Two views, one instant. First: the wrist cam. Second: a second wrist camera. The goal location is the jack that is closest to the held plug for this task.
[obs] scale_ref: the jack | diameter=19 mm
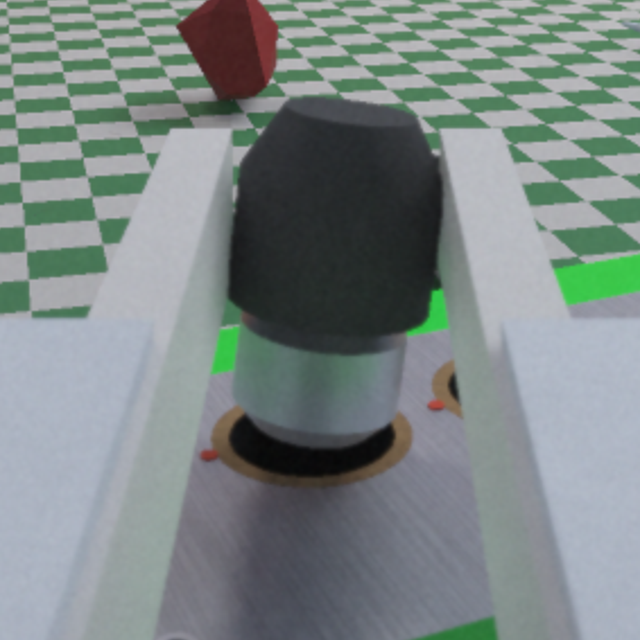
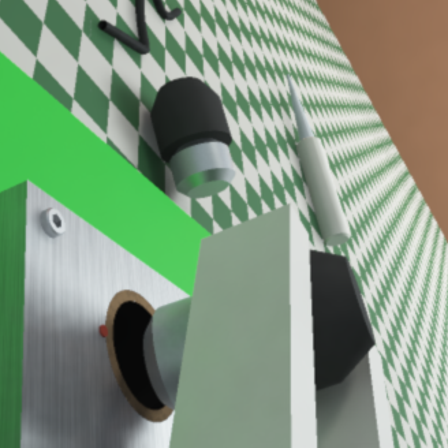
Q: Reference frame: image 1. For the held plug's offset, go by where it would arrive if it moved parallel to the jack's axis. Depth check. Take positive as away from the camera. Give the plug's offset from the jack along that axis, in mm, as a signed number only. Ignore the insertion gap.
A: -4.3
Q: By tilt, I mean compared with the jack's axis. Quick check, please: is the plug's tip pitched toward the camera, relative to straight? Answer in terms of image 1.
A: Yes
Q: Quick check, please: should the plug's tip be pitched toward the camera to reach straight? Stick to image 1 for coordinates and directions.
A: No
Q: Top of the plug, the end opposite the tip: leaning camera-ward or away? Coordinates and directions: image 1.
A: Away
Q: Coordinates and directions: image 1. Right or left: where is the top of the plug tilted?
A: right
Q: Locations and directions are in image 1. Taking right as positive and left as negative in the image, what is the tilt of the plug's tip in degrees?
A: -7°
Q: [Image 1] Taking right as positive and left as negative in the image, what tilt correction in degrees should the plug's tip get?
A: 7°
